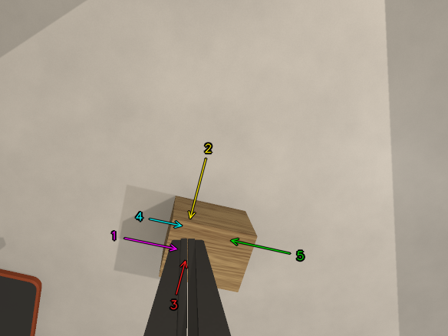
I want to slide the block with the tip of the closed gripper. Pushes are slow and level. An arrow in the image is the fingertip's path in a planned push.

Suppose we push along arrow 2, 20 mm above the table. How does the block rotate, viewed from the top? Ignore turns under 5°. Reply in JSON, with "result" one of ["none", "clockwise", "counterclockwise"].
{"result": "counterclockwise"}
